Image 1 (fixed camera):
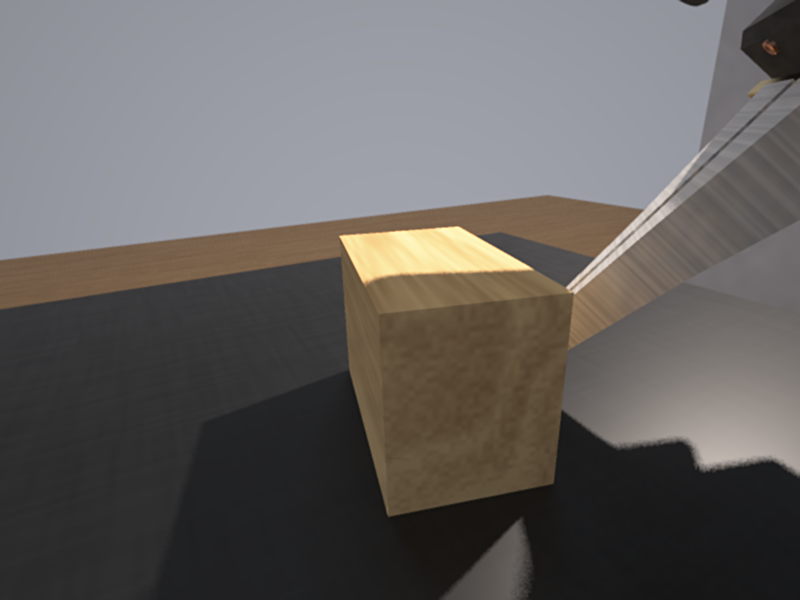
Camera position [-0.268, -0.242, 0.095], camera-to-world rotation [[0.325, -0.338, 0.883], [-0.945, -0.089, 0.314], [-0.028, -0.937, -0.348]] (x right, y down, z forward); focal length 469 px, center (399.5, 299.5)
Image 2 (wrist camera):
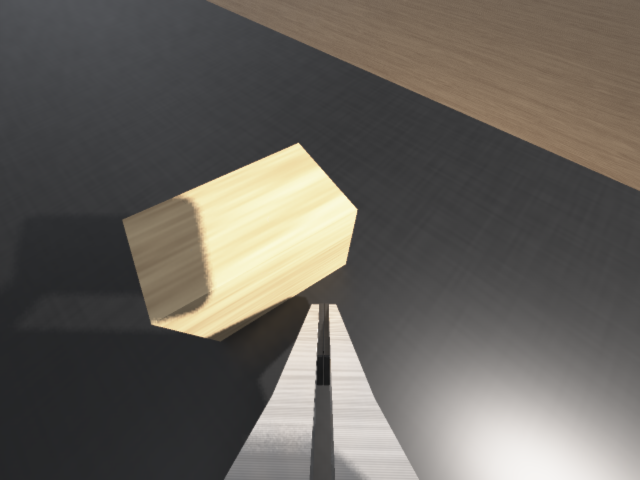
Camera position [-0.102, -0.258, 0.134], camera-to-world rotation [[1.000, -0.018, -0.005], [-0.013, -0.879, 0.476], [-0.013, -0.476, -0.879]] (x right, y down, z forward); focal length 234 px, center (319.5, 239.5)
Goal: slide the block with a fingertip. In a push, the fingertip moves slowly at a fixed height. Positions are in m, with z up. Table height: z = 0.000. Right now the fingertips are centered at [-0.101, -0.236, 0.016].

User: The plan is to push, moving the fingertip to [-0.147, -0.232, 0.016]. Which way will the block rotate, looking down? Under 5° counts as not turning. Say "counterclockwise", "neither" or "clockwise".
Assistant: clockwise
